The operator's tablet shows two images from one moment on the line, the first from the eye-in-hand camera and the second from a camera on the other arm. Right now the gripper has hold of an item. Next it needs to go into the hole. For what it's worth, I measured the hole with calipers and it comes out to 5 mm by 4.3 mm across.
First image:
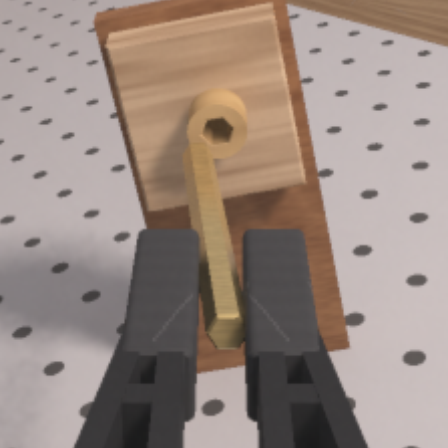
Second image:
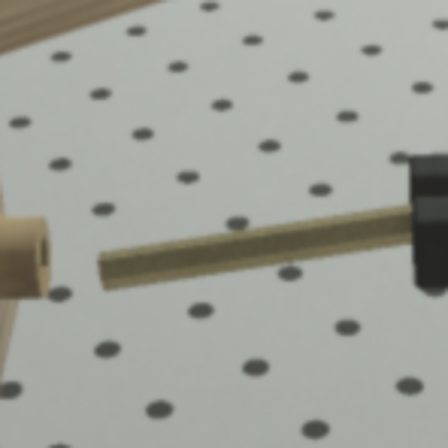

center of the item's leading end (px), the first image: (197, 154)
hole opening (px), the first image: (217, 132)
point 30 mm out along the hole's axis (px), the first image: (217, 235)
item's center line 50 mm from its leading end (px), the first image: (227, 330)
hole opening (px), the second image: (44, 257)
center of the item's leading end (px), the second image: (100, 272)
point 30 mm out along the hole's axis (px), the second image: (312, 252)
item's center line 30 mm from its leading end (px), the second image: (370, 230)
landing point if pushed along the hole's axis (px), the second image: (40, 273)
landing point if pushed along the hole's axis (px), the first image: (198, 135)
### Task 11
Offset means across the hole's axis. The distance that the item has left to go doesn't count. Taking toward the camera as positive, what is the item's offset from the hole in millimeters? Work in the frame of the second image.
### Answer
2 mm
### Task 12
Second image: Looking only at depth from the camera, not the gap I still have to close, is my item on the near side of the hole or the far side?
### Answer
It's on the near side.
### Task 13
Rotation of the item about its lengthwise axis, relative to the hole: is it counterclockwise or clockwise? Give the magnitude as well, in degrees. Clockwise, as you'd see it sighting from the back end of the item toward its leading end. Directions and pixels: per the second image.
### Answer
clockwise, 11°
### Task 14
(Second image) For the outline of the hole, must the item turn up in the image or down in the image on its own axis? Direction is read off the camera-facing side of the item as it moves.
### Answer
down
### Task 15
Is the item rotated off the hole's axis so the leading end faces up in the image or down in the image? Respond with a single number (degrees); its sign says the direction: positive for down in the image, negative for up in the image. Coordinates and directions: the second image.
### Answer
8
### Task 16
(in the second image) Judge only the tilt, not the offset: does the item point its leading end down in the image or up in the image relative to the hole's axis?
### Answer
down
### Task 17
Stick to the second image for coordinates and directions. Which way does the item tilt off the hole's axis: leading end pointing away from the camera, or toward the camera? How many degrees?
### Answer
toward, 1°
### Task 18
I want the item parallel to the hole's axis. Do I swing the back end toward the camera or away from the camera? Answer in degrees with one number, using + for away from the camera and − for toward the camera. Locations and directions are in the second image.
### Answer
-1
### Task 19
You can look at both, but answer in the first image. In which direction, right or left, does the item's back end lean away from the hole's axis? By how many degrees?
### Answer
right, 4°
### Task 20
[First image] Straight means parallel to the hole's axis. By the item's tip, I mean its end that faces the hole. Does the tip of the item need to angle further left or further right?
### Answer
Further right
